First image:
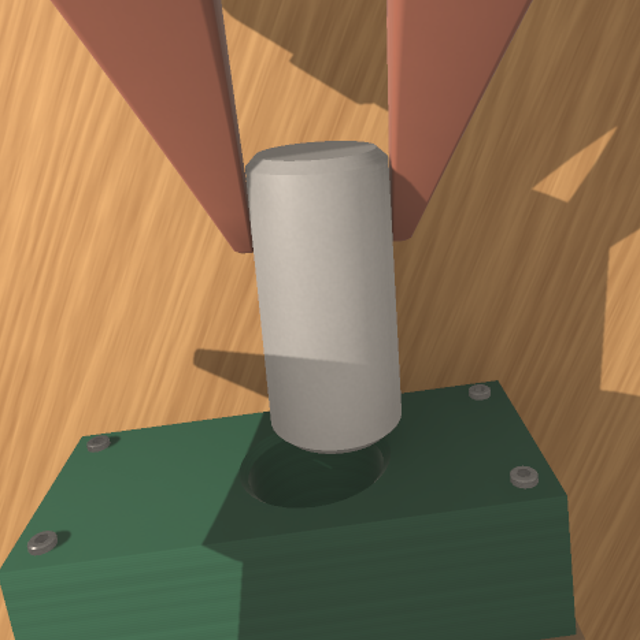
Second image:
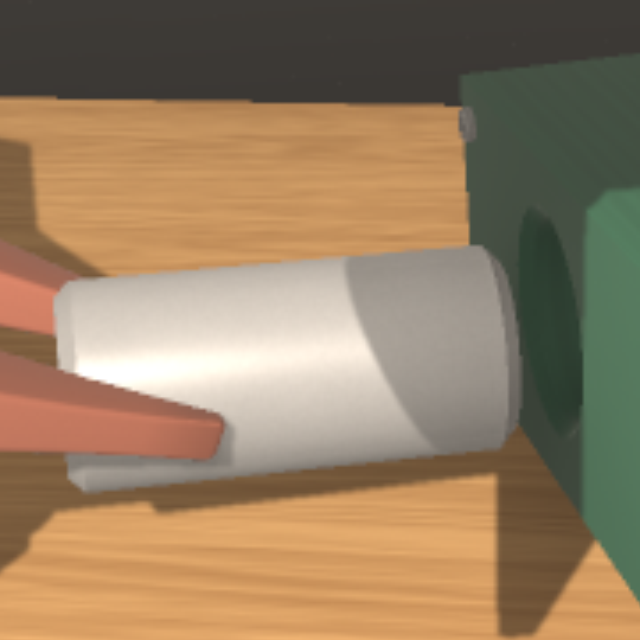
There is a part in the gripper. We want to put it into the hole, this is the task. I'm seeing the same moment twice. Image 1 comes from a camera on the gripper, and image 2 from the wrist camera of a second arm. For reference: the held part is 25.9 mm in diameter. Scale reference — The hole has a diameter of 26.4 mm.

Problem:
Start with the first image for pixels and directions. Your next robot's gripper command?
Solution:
Swing the part's rear end 3 degrees left and 2 degrees farther from the camera, pivoting on its tip. Move the part 5.4 mm left and 4.1 mm closer to the camera. Then push it straight in.
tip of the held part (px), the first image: (336, 421)
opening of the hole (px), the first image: (314, 459)
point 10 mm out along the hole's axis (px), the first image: (307, 412)
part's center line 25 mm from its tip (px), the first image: (327, 304)
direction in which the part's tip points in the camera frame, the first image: [0.07, 0.97, 0.24]
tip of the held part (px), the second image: (503, 345)
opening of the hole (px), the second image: (549, 321)
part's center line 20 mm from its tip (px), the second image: (345, 360)
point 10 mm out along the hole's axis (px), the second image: (471, 333)
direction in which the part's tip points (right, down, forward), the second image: [0.97, -0.08, 0.24]
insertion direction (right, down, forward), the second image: [0.95, -0.13, 0.28]
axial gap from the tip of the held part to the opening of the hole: 4.9 mm
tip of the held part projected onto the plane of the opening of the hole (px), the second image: (540, 339)
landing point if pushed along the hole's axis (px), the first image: (339, 443)
